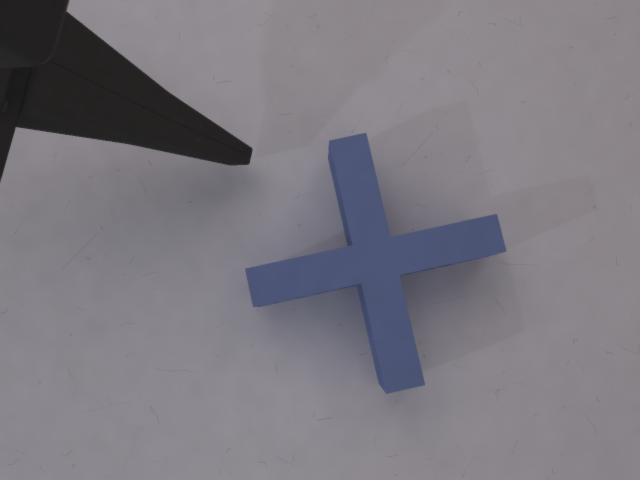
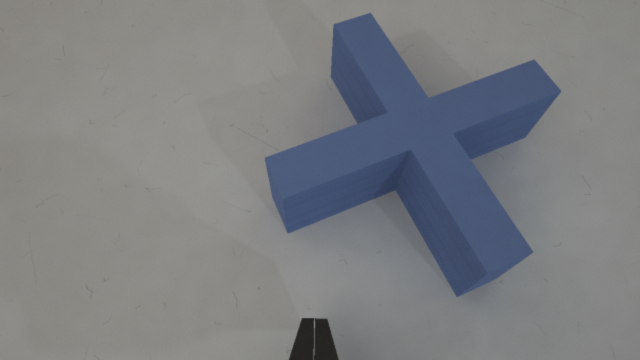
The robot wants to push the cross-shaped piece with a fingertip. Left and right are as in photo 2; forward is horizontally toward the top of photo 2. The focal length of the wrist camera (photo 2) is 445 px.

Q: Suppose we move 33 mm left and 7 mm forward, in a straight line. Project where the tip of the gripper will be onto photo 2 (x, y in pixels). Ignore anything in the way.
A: [211, 312]

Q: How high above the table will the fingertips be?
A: 11 mm

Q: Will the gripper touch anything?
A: No.
